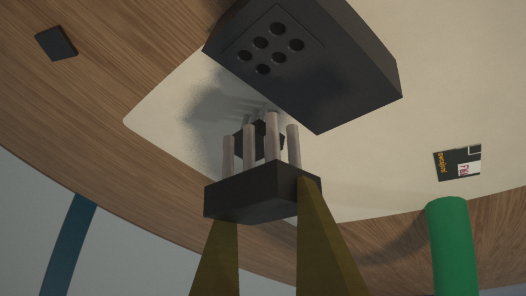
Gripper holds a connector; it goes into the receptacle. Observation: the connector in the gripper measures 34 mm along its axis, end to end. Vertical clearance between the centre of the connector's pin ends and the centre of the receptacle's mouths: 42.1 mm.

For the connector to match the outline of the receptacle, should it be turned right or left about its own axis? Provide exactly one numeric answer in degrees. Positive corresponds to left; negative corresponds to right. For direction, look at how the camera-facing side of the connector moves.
6.6
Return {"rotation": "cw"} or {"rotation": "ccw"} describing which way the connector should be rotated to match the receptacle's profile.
{"rotation": "ccw"}
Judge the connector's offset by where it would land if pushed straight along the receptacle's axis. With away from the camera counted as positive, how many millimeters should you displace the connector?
-7.5 mm
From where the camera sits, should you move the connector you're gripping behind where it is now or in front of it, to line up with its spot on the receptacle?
In front
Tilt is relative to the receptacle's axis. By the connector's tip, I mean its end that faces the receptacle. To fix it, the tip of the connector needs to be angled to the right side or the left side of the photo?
It needs to be angled to the right side.
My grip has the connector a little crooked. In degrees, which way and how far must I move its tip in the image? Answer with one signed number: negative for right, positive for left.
-13.3°
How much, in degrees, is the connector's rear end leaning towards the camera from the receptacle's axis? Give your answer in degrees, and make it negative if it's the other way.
-4.5
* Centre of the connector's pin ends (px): (259, 132)
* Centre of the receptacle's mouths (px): (269, 51)
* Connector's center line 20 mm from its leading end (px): (260, 178)
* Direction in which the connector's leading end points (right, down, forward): [-0.03, -0.90, 0.44]
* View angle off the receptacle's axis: 39.2 deg
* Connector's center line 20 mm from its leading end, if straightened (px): (249, 175)
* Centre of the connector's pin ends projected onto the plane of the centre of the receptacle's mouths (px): (275, 64)
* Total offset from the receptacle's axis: 0.0088 m
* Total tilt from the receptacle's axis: 14.0 deg
